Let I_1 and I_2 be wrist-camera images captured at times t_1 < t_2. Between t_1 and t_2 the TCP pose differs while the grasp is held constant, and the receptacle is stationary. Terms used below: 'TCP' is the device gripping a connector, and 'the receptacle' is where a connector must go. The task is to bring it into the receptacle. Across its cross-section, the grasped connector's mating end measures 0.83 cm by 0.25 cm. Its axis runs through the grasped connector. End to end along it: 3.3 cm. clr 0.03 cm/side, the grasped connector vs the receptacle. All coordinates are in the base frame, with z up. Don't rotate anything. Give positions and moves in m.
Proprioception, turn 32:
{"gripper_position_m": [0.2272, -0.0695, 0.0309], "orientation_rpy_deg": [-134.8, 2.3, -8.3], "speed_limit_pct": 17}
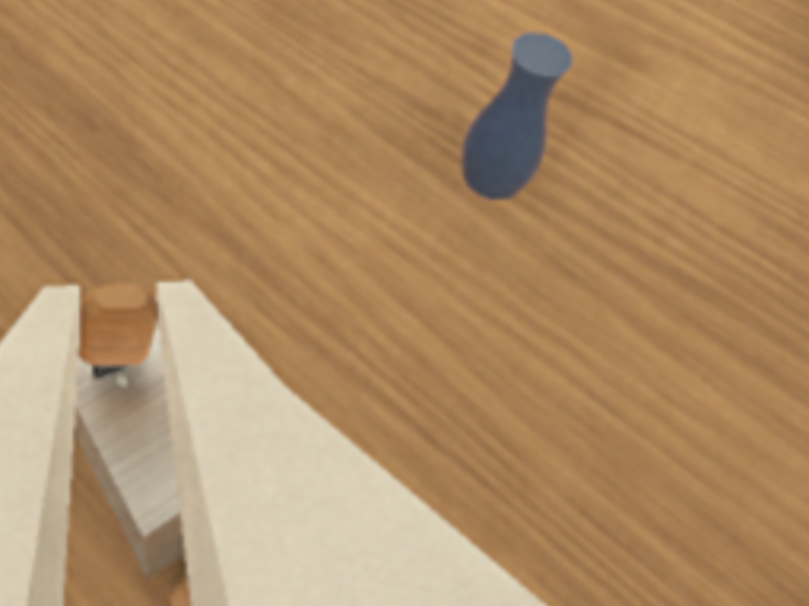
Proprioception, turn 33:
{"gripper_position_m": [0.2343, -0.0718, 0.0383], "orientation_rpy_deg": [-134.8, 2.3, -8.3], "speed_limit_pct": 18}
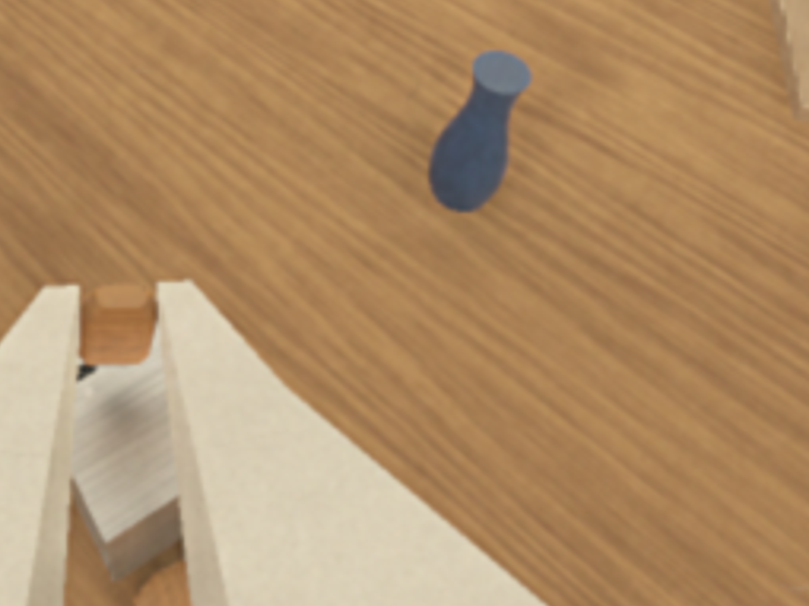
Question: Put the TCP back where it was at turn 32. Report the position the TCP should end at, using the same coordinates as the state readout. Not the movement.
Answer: [0.2272, -0.0695, 0.0309]

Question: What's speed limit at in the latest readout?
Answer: 18%

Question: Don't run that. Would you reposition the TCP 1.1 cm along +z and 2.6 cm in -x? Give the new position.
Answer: [0.2083, -0.0718, 0.0493]
